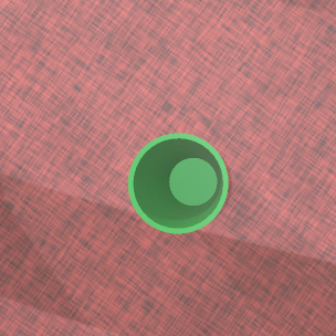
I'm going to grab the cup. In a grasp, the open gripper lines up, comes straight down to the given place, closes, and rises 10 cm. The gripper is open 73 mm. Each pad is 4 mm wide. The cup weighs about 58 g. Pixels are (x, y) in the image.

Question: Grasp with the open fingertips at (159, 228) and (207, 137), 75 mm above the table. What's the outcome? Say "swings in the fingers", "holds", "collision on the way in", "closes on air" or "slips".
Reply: holds
